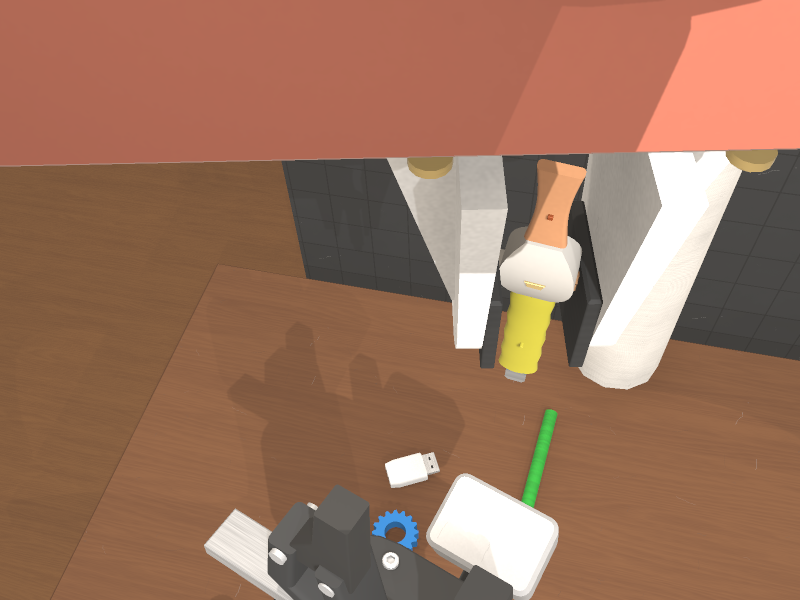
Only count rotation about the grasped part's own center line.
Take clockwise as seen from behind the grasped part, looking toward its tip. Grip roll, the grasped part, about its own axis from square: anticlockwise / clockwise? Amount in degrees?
18° clockwise

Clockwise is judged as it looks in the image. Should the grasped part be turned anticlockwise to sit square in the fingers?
yes
